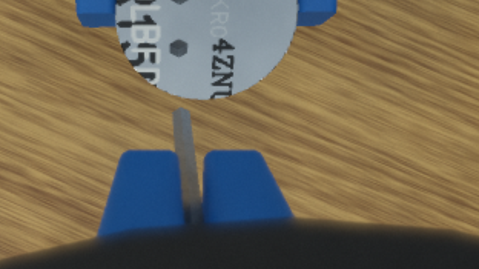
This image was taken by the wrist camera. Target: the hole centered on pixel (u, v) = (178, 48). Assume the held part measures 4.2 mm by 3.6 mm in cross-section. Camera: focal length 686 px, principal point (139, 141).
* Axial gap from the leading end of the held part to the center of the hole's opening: 24.6 mm
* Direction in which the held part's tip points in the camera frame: [0.02, -0.41, 0.91]
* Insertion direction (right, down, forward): [0.01, -0.50, 0.86]
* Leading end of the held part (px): (181, 115)
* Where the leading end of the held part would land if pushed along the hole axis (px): (177, 67)

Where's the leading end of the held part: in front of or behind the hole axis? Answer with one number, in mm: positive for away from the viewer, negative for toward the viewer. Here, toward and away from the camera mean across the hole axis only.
+5.0

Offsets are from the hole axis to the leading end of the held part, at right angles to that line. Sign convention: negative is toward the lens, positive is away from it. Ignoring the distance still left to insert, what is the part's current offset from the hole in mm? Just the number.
5.0

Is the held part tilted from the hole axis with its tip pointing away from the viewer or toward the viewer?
Away

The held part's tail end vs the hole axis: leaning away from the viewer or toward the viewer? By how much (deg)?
6.3 degrees toward
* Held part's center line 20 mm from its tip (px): (185, 156)
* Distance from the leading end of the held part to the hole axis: 5.0 mm
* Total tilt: 6.3 degrees
